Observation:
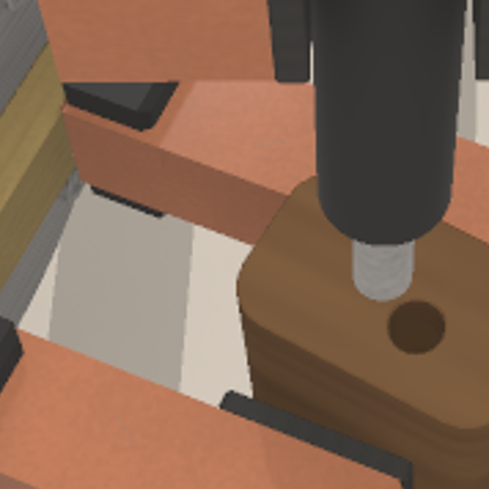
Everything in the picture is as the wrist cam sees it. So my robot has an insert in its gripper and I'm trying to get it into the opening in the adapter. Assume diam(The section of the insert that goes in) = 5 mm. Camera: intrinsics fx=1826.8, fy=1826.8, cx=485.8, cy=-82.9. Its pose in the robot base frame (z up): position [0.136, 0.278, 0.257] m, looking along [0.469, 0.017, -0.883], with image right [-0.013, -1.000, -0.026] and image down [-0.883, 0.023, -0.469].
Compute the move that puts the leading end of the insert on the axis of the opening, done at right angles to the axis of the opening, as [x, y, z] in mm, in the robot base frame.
[3.1, -2.9, -0.7]
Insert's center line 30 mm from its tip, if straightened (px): (379, 86)
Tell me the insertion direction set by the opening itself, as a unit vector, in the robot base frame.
[-0.16, 0.07, -0.99]
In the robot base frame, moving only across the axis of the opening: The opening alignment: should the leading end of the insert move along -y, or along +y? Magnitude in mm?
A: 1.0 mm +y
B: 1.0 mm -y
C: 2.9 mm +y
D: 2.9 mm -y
D
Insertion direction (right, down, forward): [-0.04, 0.60, 0.80]
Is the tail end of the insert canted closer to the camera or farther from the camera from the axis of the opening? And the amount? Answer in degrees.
Farther, 2°
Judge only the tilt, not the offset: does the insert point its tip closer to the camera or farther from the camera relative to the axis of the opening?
Closer
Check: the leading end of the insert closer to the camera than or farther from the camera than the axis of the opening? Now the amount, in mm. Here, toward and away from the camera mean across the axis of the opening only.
Closer, 3.1 mm
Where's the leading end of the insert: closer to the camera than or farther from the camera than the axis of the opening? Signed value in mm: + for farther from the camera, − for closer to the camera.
-3.1
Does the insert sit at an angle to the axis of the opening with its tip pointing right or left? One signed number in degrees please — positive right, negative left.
-1
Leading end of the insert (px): (382, 275)
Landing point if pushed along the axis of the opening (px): (383, 357)
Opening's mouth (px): (416, 325)
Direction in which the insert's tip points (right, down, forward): [-0.06, 0.63, 0.77]
